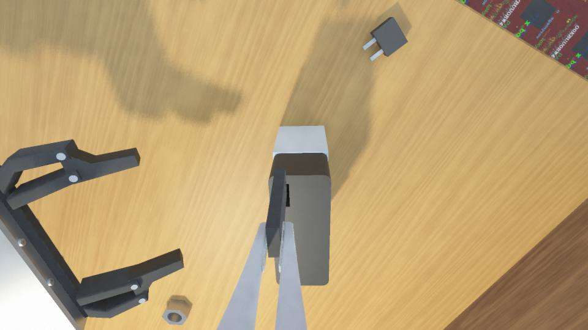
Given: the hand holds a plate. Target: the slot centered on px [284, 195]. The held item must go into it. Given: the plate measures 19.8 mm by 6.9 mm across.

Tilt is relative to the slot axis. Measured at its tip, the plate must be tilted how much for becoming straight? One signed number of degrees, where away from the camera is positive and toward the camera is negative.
+2°

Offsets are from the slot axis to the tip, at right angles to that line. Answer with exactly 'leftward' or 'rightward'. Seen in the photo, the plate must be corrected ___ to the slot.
rightward

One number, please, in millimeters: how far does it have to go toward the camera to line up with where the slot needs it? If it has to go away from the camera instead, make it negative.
-19.2 mm

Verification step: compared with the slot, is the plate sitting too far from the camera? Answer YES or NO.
NO

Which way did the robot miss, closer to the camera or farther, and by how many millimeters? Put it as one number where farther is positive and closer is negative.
-19.2 mm
